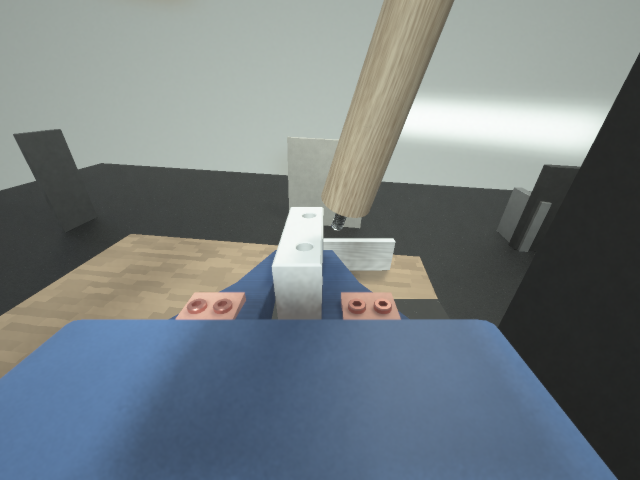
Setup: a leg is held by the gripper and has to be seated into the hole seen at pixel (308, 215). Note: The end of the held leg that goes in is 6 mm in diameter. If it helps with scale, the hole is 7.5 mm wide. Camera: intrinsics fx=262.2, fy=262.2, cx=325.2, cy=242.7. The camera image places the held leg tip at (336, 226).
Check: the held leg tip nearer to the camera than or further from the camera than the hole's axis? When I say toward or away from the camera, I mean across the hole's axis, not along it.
Nearer
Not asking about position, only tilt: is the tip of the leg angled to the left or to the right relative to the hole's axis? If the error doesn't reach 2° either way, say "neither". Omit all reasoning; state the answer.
Left
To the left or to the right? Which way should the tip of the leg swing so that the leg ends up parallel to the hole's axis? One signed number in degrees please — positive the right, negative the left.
+14
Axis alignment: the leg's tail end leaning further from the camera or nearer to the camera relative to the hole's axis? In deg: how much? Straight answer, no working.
Nearer, 13°
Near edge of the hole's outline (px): (308, 217)
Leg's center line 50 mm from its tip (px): (374, 123)
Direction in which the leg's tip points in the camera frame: [-0.25, 0.72, 0.65]
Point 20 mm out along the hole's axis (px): (307, 179)
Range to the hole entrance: 14.5 cm
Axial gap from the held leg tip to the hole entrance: 1.1 mm
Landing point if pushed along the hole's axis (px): (336, 228)
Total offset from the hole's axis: 22.5 mm
